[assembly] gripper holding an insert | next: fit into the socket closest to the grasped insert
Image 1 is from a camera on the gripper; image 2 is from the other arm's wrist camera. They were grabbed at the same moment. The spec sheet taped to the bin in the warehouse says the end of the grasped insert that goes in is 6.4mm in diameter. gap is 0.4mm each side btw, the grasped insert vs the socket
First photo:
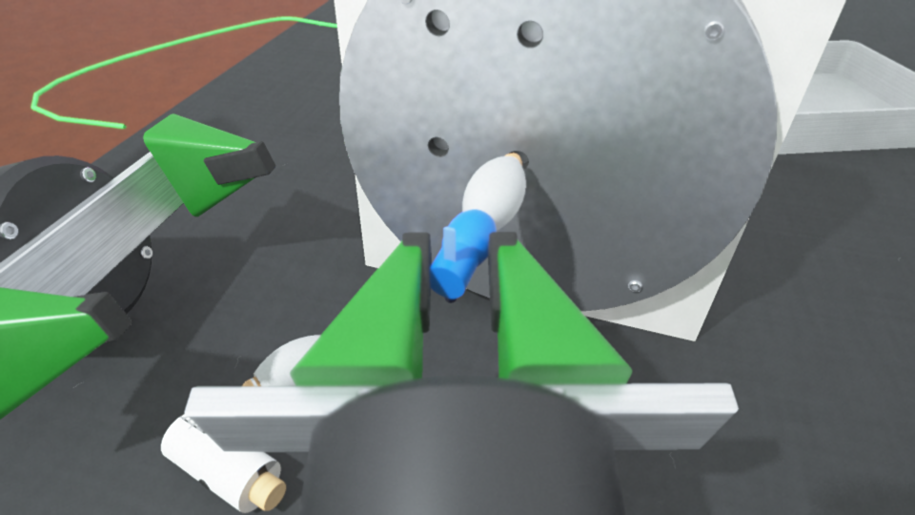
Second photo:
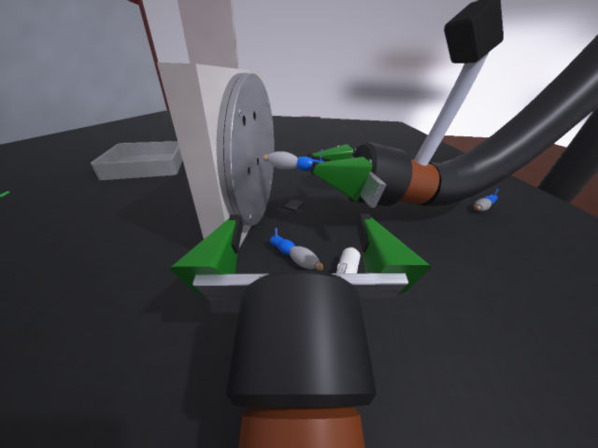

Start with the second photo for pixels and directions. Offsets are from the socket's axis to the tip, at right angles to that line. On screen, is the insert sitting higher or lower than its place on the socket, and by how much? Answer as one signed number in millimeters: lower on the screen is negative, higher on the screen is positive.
+4.2 mm
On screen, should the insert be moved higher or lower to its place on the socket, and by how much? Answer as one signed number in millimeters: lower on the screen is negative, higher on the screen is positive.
-4.2 mm
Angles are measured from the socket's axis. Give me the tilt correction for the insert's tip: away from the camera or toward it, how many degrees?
Toward the camera, 2.3°
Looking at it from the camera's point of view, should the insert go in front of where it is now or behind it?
behind
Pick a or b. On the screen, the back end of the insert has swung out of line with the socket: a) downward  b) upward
a
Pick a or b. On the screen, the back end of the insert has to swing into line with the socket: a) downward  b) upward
b
